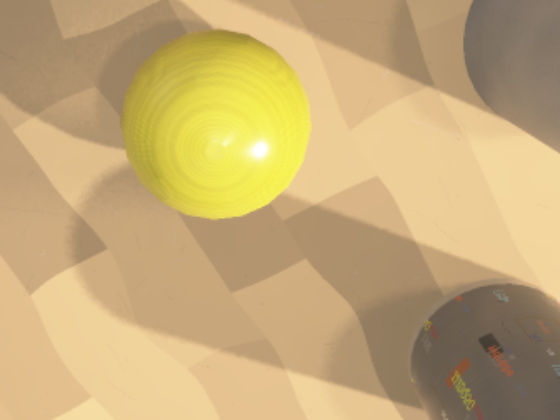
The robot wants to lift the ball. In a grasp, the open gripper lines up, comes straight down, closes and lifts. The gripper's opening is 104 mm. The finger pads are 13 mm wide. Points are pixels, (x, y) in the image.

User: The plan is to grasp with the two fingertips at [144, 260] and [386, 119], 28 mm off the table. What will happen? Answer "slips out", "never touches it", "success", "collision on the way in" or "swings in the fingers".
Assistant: slips out
